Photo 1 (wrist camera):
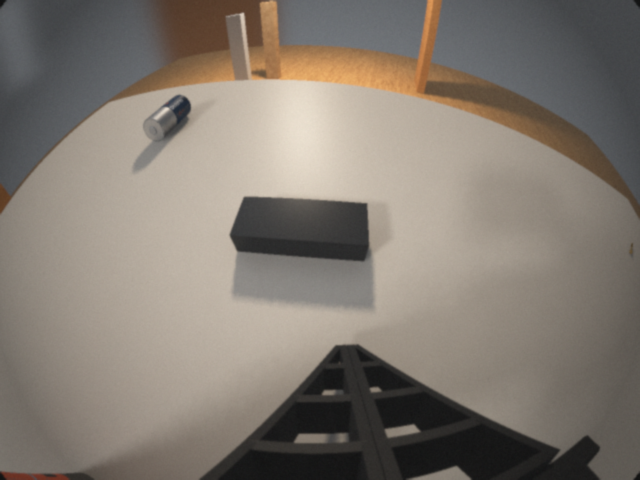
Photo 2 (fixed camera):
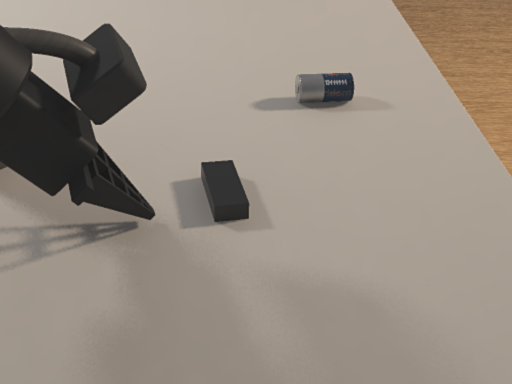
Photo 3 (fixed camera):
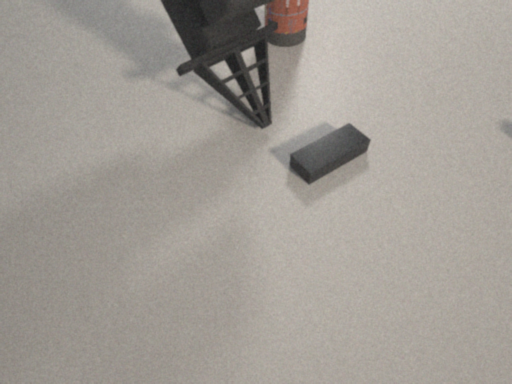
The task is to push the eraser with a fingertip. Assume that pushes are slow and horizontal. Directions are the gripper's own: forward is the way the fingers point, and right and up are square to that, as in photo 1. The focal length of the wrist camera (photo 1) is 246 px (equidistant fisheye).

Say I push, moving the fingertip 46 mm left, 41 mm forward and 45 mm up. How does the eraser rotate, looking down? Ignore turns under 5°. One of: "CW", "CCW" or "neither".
CW

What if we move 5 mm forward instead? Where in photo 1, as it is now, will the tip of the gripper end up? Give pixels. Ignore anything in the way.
(345, 344)

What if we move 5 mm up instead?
(347, 337)
